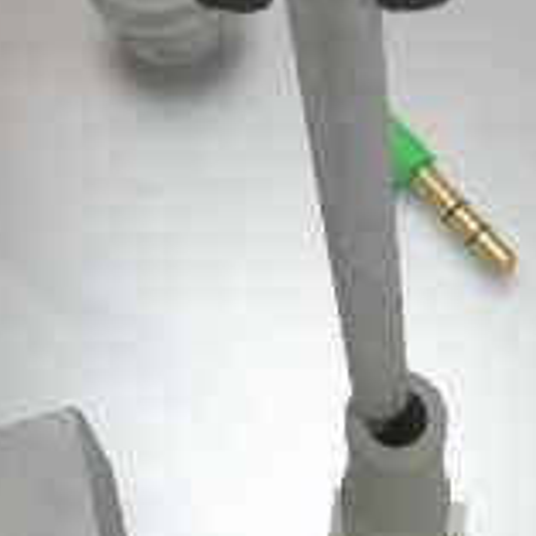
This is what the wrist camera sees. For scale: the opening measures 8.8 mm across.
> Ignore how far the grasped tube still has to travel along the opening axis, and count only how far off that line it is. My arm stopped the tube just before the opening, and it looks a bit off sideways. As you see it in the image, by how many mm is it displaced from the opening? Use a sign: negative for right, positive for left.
+2.2 mm
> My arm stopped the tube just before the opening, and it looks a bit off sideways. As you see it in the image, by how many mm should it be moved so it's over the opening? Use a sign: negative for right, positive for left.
-2.2 mm
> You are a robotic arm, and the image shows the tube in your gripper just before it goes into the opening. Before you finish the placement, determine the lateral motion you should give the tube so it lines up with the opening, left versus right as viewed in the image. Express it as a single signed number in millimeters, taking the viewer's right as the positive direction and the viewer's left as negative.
+2.2 mm
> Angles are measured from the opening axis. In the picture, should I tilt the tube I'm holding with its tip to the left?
Yes
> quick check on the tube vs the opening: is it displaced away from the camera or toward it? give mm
away from the camera, 1.9 mm
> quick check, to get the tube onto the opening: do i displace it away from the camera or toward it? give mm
toward the camera, 1.9 mm
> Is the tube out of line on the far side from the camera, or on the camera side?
On the far side from the camera, 1.9 mm.
